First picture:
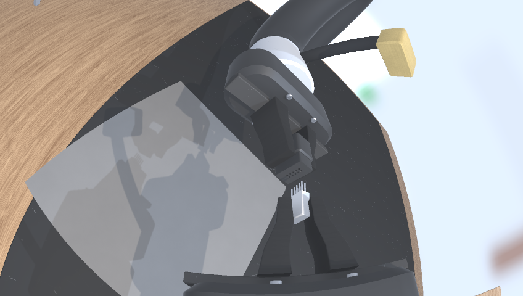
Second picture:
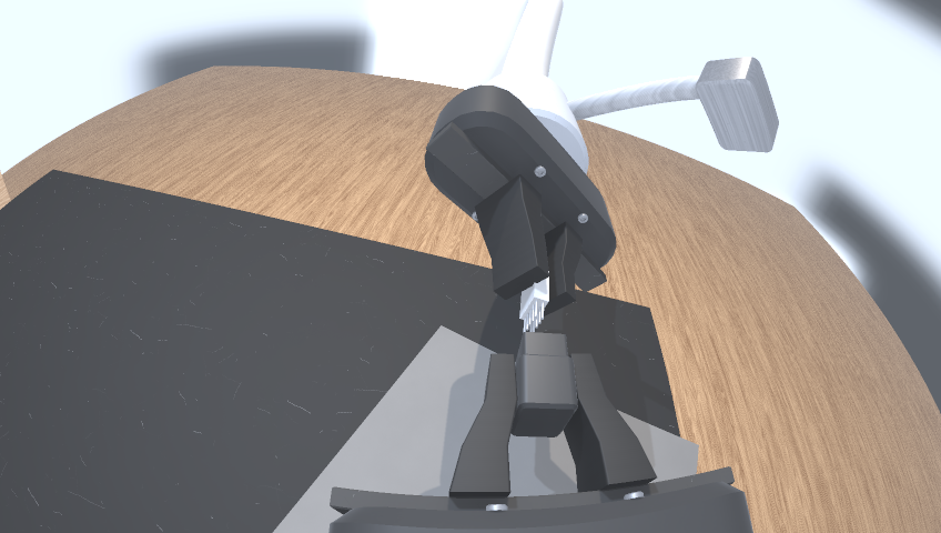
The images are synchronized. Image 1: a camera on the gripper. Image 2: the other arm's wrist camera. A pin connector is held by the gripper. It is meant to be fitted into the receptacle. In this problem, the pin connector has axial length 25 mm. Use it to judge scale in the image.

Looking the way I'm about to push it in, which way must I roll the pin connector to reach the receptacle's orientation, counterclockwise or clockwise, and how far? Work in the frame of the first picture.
Clockwise, 14.4°.
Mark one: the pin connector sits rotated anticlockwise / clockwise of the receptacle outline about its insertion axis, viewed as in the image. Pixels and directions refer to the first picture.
anticlockwise
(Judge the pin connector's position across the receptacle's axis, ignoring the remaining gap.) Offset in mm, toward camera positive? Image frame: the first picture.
-1 mm
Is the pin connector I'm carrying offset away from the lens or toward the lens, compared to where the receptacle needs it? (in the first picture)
It's offset away from the lens.
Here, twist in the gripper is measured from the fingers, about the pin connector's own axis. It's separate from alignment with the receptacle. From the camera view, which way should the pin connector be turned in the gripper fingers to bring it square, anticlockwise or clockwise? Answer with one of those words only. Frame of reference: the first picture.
anticlockwise
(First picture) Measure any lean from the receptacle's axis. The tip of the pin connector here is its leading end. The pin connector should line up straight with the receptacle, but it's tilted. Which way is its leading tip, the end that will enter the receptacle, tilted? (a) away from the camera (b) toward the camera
a
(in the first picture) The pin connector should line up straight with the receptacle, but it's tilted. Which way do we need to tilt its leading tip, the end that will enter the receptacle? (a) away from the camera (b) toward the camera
b
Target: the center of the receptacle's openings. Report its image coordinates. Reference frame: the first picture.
(294, 173)
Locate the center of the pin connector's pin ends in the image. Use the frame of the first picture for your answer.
(298, 186)
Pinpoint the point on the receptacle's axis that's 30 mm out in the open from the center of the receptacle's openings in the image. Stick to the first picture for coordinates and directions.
(297, 212)
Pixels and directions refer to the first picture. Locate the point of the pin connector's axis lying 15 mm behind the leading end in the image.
(298, 205)
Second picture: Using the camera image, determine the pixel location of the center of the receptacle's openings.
(539, 351)
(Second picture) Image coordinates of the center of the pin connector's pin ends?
(533, 326)
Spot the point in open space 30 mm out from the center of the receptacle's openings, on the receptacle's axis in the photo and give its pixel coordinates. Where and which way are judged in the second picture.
(535, 288)
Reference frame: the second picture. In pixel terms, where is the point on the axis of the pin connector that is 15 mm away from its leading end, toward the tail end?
(534, 296)
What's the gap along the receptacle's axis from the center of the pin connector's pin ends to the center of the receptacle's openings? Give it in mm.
10 mm
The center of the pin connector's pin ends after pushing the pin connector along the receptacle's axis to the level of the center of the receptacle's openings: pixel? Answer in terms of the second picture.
(534, 349)
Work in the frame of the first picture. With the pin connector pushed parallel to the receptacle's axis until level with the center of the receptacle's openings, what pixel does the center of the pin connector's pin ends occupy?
(296, 173)
